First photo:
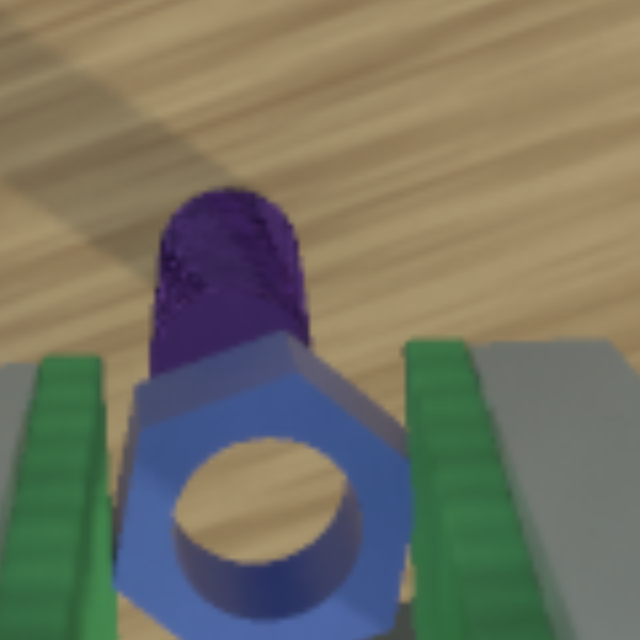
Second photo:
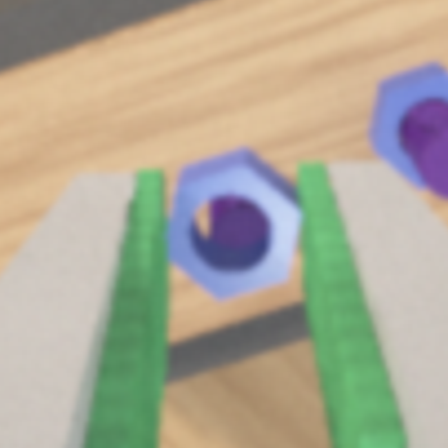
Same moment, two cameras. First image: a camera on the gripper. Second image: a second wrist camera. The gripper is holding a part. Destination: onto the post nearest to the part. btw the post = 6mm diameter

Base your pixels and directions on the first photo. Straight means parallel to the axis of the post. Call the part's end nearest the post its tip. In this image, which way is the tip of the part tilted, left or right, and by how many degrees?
Left, 4 degrees

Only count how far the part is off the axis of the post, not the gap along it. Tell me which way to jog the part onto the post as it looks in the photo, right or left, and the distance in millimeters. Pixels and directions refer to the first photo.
Left, 0.7 millimeters

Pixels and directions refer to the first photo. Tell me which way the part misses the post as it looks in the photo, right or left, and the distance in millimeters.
Right, 0.7 millimeters

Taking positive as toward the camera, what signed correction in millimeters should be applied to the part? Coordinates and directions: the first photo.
+3.4 mm
